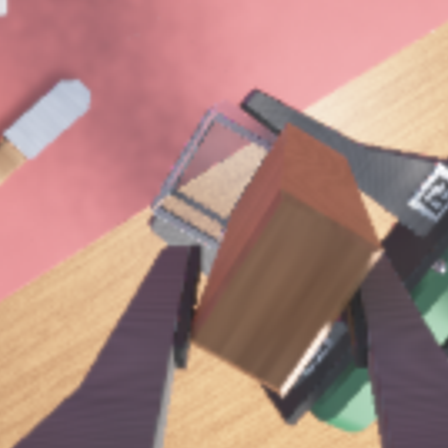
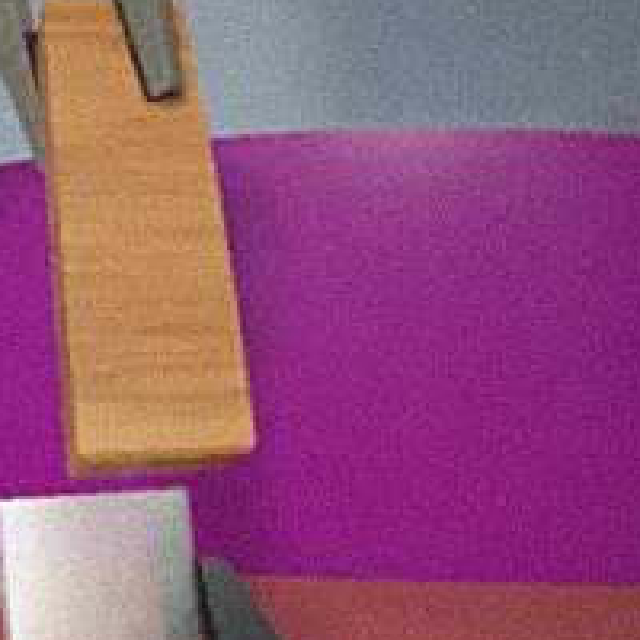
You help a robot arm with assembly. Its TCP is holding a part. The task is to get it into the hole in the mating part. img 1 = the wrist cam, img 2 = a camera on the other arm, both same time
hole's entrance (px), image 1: [214, 181]
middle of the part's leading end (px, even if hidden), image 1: [288, 183]
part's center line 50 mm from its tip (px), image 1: [286, 227]
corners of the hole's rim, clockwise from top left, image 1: [212, 118], [271, 154], [216, 242], [159, 207]
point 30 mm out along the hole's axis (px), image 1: [201, 204]
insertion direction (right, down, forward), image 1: [0.05, -0.17, 0.98]
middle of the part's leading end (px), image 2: [157, 465]
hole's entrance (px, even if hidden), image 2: [85, 502]
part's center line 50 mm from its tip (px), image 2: [129, 203]
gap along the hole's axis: 3.3 mm
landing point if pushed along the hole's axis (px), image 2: [159, 484]
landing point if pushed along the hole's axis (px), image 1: [288, 181]
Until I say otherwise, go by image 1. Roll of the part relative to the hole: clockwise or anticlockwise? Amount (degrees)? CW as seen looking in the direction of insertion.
0°
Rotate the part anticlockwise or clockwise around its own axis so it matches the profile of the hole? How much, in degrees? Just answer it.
0°
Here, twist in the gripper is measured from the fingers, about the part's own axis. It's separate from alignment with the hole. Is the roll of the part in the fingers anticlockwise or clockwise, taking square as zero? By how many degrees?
clockwise, 32°
